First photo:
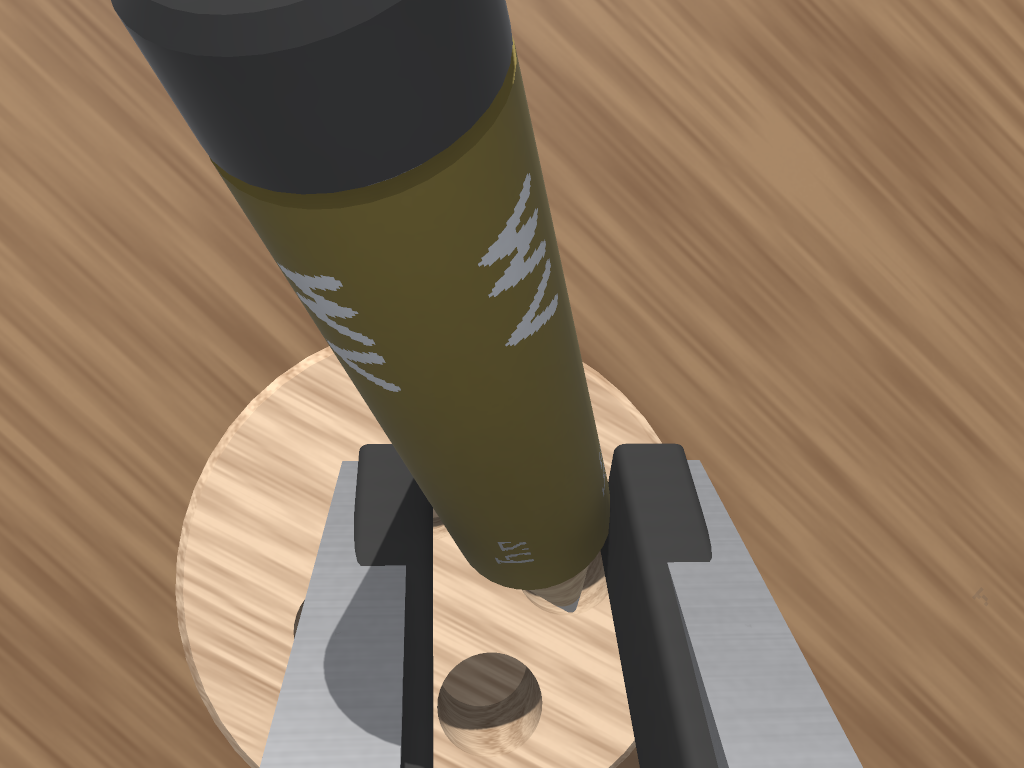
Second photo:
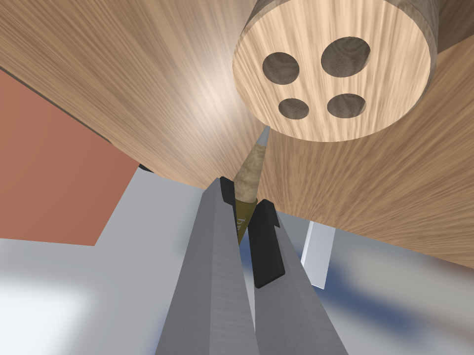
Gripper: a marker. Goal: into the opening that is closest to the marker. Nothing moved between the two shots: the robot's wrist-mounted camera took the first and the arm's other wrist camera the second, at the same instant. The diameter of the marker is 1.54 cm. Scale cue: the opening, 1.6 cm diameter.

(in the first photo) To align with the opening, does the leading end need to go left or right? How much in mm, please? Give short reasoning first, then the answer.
Leading end at (570, 606), opening at (567, 563)
Gap along the axis ≈ 26.8 mm
Pushed straight in, it lands at (543, 563)
Its miss has a component of 23.5 px left
Scale that way ≈ 6.52 px/mm
Offset = 23.5 / 6.52 = 3.6 mm
Final answer: 3.6 mm right
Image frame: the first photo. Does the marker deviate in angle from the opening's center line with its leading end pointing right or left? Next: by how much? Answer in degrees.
14° right
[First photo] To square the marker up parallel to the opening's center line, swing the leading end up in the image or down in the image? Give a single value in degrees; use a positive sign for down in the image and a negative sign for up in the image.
-30
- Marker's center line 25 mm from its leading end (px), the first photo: (540, 534)
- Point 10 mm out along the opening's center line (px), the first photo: (577, 577)
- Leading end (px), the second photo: (268, 125)
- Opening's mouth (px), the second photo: (280, 69)
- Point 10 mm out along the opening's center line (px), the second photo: (273, 87)
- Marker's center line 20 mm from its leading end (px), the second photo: (250, 172)
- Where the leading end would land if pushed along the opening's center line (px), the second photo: (286, 75)
